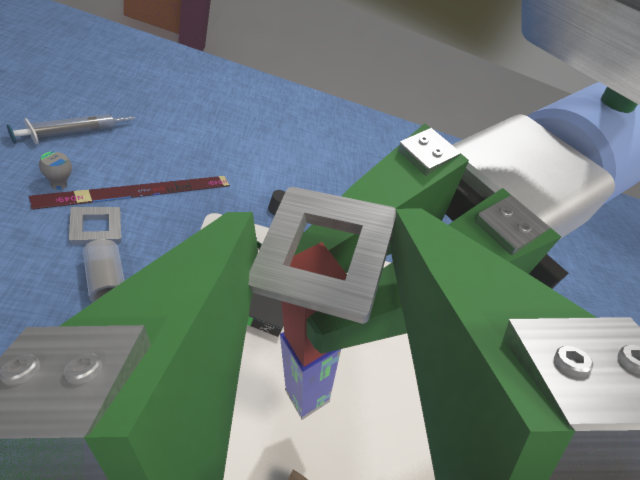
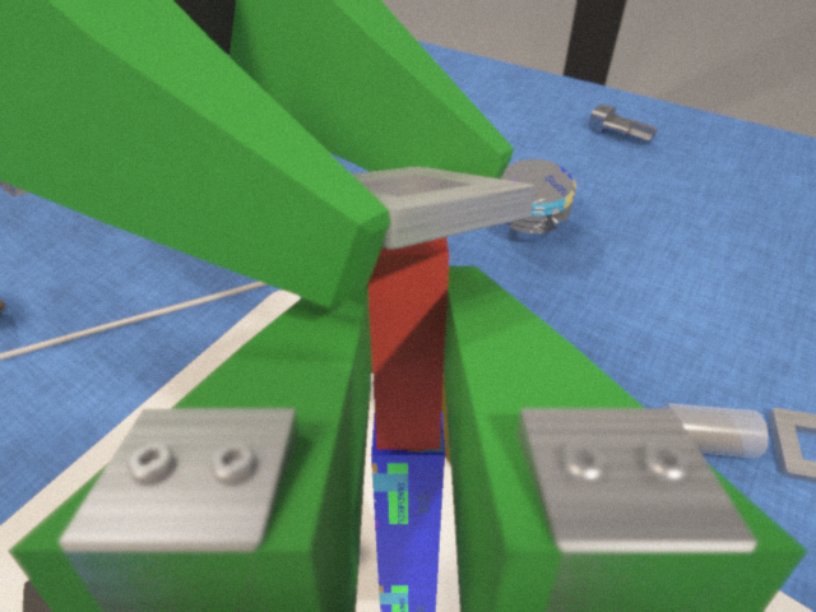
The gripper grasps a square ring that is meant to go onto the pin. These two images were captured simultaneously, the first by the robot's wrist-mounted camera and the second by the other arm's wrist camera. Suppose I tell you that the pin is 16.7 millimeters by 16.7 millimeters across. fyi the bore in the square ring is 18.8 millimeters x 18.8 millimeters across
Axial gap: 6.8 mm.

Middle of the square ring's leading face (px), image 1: x=325, y=254
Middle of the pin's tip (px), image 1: x=313, y=271
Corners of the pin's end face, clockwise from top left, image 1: x=278, y=263, x=321, y=241, x=350, y=278, x=305, y=303
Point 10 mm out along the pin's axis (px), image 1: x=314, y=253
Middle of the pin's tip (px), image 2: x=407, y=237
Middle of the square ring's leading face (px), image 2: x=406, y=214
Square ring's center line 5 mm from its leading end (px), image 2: x=406, y=189
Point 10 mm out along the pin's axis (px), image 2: x=407, y=192
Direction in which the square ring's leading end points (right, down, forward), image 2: [0.01, 0.92, 0.39]
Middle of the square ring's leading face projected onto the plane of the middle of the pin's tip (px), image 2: x=406, y=244
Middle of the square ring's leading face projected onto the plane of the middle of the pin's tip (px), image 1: x=324, y=266
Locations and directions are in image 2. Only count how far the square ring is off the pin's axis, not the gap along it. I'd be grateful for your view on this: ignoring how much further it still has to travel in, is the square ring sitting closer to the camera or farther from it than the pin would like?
closer
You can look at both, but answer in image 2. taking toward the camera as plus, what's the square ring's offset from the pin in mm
+3.8 mm
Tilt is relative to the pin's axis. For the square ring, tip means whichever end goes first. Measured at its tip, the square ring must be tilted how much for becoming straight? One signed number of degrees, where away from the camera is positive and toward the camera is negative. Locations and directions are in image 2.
+10°
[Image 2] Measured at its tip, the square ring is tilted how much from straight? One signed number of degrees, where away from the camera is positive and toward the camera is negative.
-10°
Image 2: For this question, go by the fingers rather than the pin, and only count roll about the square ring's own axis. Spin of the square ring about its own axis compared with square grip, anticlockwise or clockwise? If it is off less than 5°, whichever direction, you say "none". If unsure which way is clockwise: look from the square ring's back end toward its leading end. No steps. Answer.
Clockwise
